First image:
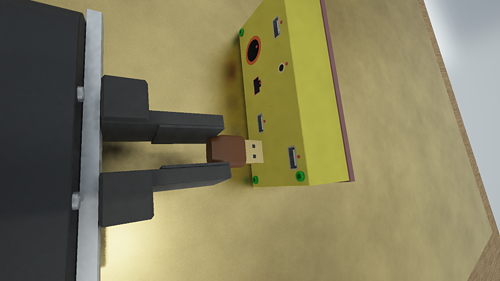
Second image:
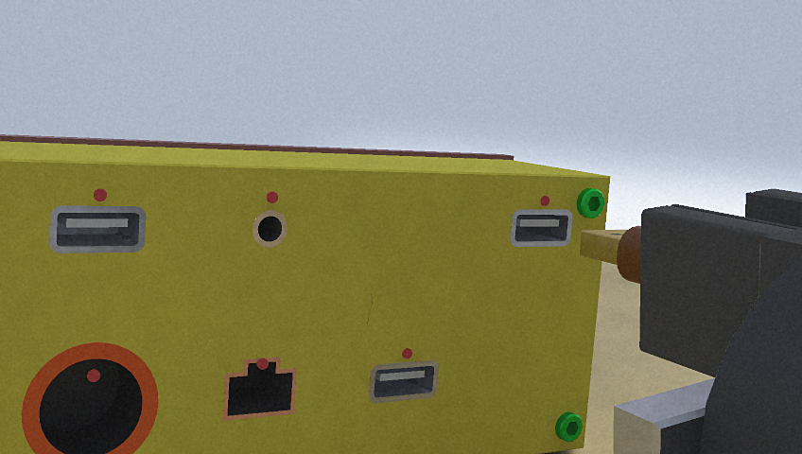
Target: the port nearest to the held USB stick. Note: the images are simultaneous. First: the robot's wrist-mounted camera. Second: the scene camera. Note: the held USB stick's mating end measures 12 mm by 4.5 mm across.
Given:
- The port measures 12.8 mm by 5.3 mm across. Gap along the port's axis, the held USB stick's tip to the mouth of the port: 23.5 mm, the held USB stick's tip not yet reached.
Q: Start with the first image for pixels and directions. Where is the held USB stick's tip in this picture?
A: (260, 152)
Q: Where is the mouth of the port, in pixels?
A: (292, 157)
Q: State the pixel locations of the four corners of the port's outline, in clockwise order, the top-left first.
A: (288, 148), (294, 146), (296, 168), (290, 168)
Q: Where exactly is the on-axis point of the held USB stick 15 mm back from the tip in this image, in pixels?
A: (236, 151)
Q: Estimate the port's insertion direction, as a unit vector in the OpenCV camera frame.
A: [0.85, 0.01, 0.53]
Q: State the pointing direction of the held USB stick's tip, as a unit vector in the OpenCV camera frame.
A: [0.84, 0.04, 0.54]
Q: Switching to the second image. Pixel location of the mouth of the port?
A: (541, 228)
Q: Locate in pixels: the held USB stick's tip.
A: (606, 242)
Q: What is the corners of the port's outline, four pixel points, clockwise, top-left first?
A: (516, 214), (568, 214), (566, 241), (514, 241)
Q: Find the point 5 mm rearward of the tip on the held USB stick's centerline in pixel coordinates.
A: (625, 246)
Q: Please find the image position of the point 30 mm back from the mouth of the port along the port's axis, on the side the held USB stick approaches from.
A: (647, 253)
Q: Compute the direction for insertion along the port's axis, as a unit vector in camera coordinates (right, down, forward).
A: [-0.50, -0.15, 0.85]
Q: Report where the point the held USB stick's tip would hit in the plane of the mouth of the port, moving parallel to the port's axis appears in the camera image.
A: (527, 222)
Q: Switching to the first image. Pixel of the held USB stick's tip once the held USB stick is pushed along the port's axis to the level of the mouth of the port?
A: (292, 151)
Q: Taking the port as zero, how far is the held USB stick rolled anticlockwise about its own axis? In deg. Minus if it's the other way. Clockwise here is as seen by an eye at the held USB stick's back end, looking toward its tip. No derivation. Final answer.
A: 1
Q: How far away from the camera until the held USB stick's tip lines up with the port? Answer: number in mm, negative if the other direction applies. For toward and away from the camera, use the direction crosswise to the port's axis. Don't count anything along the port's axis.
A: 0.6
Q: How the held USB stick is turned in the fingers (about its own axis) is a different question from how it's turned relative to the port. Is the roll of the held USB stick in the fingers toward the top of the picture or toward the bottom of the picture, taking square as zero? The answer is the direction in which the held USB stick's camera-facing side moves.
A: Down
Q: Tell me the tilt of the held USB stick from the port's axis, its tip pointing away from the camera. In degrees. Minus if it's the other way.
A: 1
